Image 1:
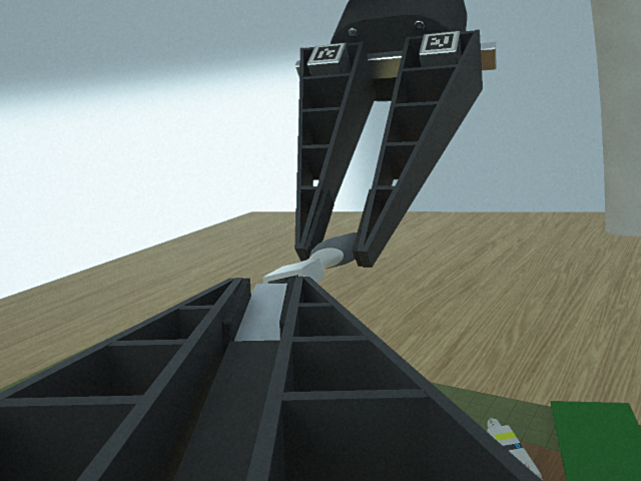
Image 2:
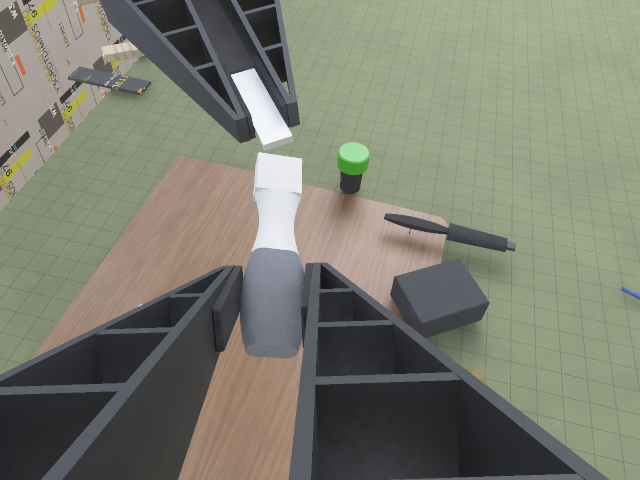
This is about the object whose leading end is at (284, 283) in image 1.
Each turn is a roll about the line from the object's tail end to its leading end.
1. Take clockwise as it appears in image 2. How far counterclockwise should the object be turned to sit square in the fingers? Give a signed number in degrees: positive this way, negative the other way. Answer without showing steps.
15
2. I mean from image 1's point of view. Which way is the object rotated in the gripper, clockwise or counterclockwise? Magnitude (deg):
15 degrees counterclockwise
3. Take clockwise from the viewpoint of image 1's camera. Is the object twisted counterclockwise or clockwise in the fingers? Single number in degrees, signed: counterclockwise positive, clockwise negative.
15
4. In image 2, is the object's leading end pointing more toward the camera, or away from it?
Away
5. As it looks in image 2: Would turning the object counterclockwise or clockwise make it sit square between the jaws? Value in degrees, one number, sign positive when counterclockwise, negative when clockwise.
15
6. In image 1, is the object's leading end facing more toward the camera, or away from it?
Toward
